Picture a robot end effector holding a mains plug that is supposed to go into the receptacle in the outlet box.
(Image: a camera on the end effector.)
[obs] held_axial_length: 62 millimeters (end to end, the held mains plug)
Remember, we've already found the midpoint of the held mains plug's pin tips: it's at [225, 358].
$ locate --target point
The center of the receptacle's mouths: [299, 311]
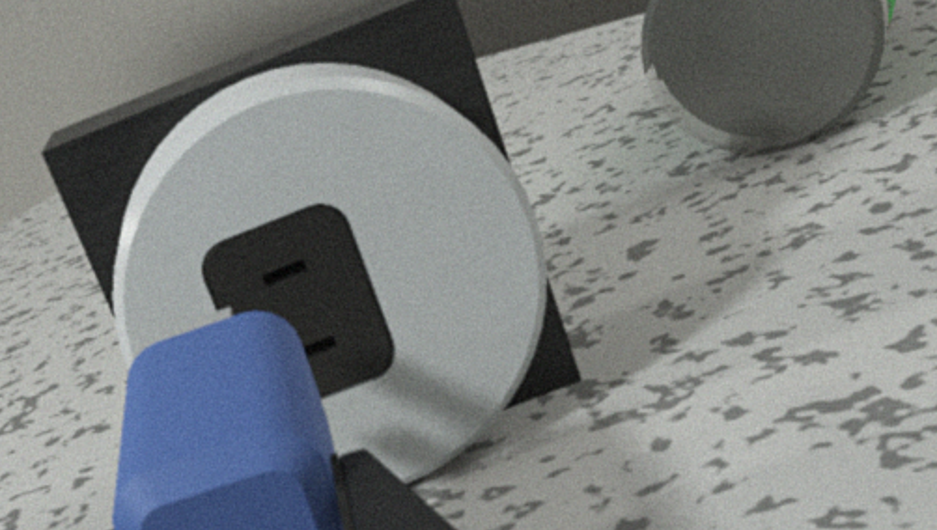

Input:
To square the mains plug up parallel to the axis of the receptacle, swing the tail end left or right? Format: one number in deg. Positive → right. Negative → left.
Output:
1
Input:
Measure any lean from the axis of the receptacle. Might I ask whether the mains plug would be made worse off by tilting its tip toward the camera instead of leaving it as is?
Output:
Yes
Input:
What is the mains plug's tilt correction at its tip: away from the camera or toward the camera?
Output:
The tip needs 3° away from the camera.
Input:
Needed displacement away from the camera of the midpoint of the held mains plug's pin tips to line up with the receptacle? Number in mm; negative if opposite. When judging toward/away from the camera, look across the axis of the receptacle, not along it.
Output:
-0.5
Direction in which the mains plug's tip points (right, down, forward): [-0.03, -0.38, 0.92]
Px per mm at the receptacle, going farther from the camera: 6.4
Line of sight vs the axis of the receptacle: 15°
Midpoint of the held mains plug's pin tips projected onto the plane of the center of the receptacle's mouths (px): [222, 328]
